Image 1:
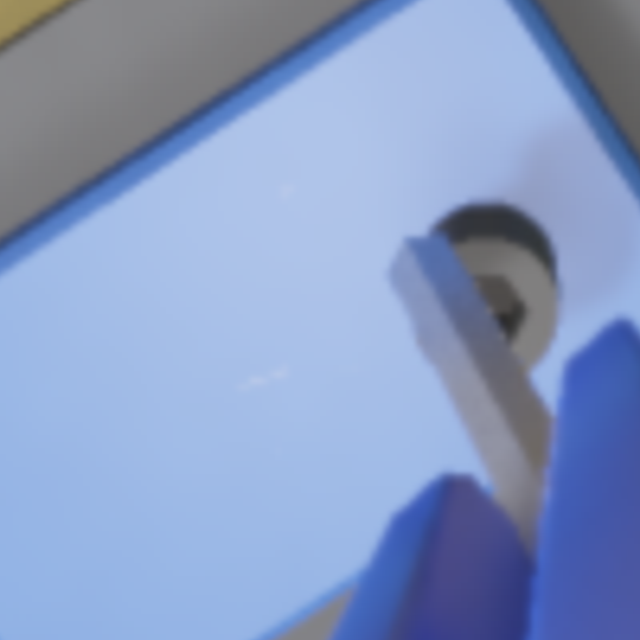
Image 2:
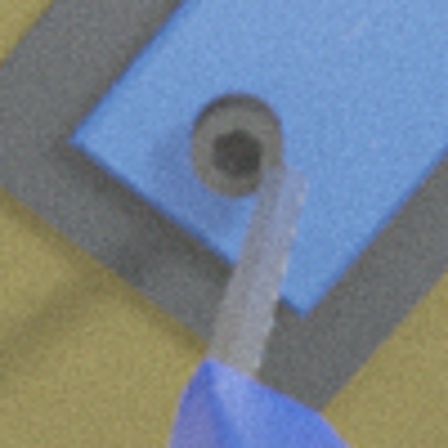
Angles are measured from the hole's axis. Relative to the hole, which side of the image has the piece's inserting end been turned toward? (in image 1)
Left

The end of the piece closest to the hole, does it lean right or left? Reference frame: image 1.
It leans left.

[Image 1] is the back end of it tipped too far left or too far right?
right

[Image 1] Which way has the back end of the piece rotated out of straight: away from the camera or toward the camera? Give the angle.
Toward the camera, 5.7°

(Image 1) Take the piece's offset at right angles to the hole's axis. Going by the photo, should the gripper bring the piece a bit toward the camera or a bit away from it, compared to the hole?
A bit away from the camera, 3.2 mm.

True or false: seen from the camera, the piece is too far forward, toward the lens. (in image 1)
True

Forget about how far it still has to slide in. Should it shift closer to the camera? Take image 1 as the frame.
No

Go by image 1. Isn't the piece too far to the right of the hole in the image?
No

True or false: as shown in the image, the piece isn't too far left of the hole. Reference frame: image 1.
False
